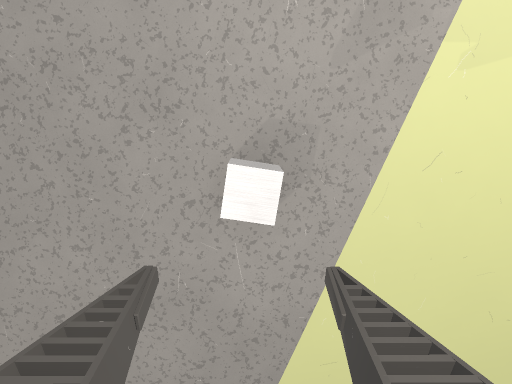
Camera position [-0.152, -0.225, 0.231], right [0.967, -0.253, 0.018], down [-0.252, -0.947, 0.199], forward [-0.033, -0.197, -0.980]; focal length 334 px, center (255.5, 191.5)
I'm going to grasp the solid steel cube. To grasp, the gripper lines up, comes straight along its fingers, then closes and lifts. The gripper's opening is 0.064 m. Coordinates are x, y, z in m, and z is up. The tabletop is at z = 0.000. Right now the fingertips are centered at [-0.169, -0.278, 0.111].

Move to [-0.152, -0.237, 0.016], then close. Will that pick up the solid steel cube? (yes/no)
no

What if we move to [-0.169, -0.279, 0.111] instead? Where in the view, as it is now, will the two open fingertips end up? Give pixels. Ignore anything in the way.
[158, 274] and [325, 274]

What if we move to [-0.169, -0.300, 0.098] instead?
[182, 304] and [329, 304]
